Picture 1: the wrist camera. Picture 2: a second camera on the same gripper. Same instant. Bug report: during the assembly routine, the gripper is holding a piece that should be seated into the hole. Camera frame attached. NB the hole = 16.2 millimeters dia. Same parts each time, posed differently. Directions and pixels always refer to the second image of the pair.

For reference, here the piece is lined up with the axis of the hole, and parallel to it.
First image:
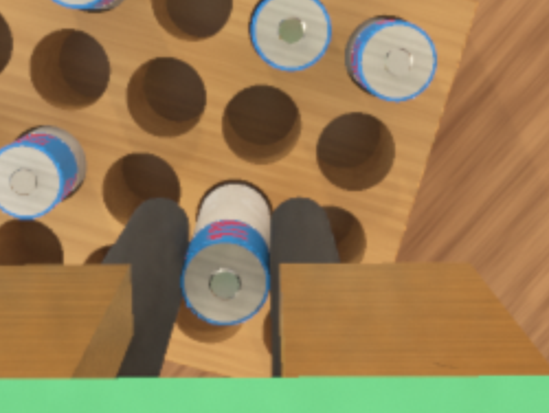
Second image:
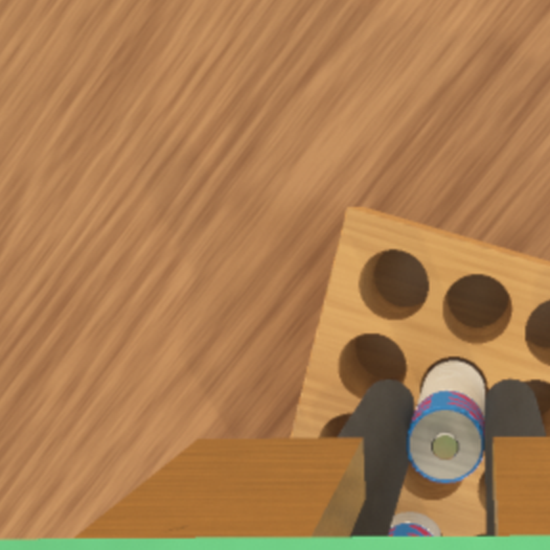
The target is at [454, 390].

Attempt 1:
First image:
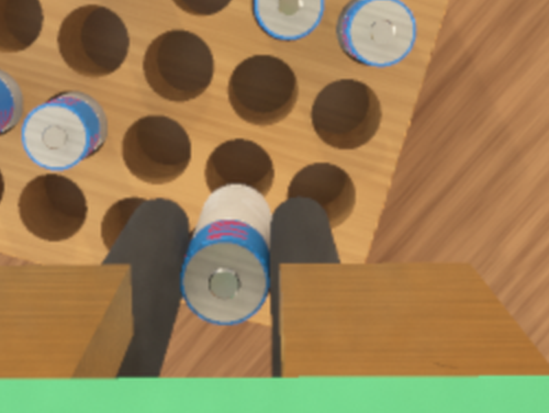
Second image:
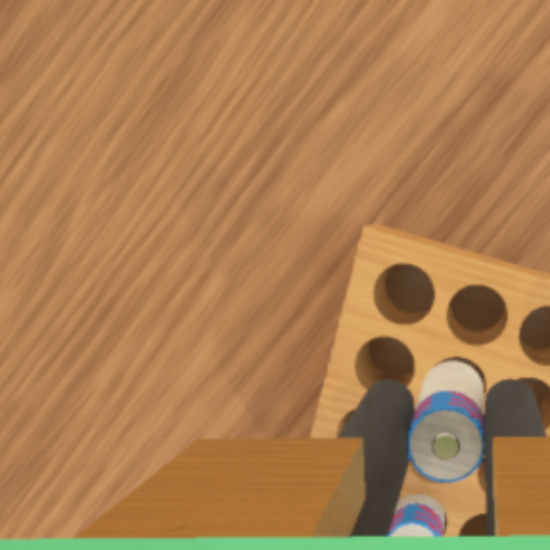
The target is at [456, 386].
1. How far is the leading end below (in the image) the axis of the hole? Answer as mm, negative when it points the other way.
-4.6
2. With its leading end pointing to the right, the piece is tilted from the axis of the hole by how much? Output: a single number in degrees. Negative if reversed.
0
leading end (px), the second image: [452, 390]
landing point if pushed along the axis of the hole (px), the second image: [456, 369]

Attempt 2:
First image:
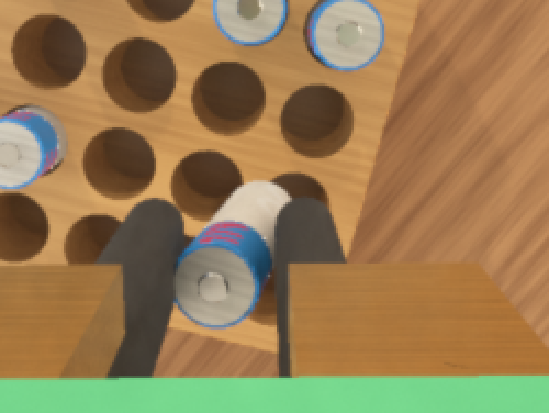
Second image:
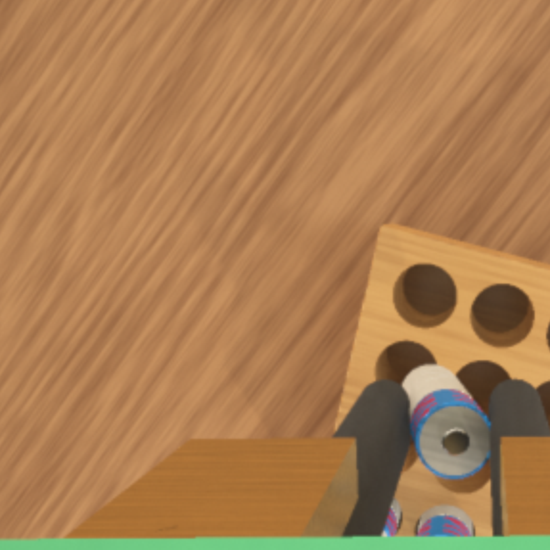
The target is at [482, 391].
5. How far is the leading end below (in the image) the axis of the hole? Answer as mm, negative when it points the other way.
-2.8
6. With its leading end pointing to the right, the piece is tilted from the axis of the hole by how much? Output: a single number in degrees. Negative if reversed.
-8
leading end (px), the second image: [430, 394]
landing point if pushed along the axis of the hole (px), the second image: [434, 380]

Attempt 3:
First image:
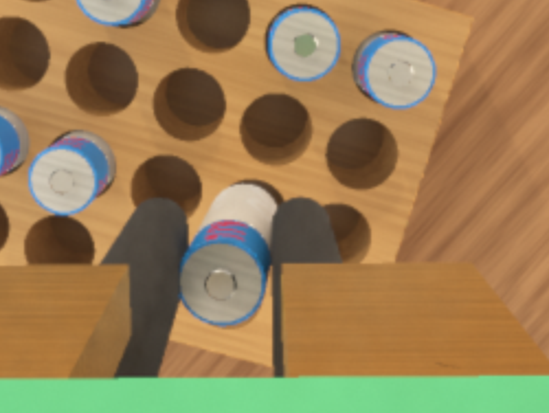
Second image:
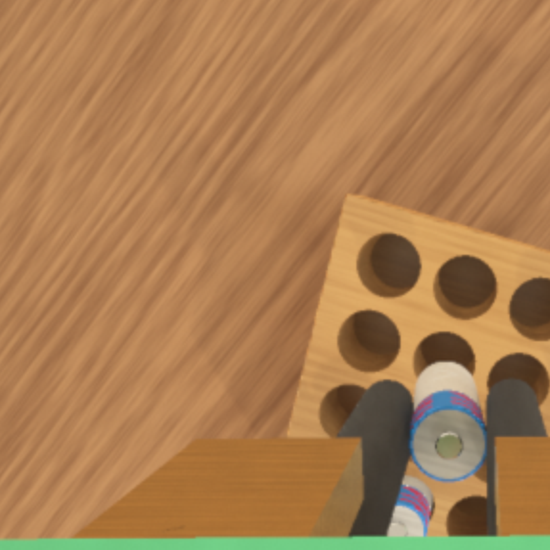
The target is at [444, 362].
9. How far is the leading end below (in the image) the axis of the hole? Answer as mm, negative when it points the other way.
3.4
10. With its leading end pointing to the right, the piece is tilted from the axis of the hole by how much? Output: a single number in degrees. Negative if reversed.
-3
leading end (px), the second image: [445, 391]
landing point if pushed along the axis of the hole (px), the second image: [448, 375]

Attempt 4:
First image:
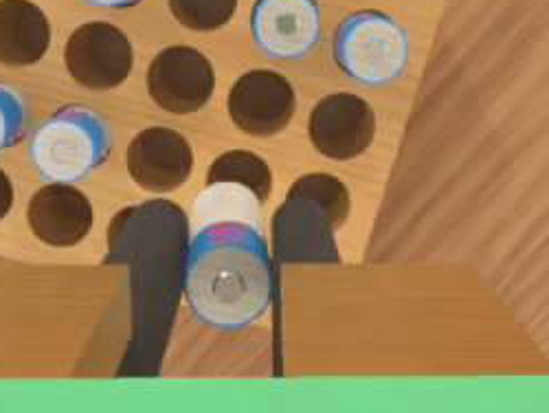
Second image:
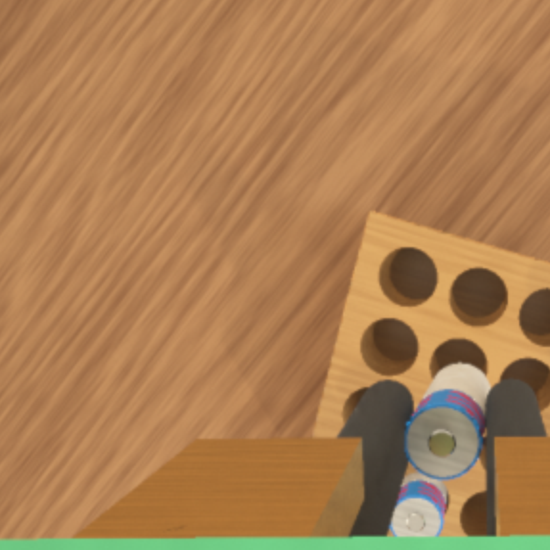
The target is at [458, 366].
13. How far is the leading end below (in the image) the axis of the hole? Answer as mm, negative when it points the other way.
0.6
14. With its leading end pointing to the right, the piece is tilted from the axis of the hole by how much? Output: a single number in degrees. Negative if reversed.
2
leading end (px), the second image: [460, 393]
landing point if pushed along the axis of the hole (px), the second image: [464, 369]

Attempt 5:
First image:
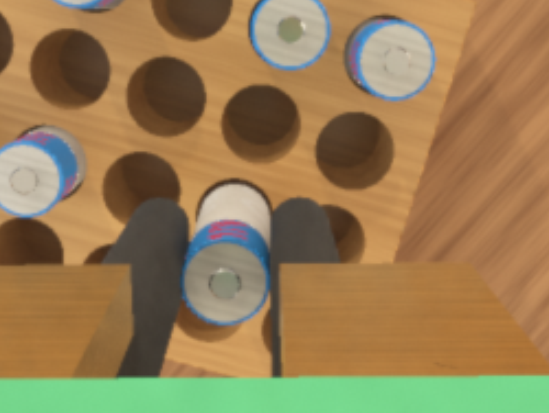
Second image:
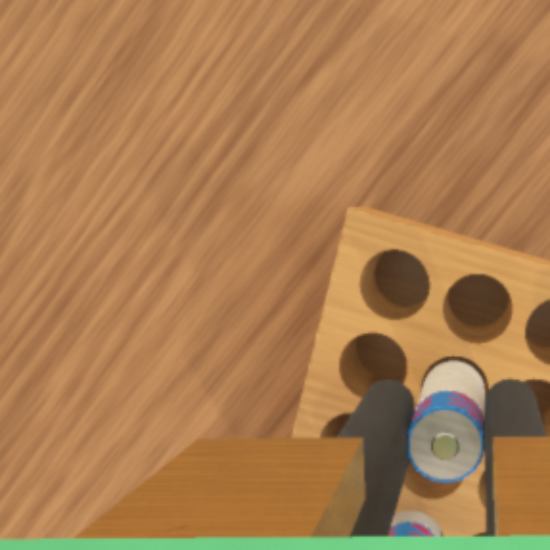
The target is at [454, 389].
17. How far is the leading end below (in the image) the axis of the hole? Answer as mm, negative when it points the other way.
0.0
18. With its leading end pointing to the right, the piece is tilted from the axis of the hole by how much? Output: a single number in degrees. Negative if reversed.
0
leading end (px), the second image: [453, 391]
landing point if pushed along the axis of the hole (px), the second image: [454, 389]
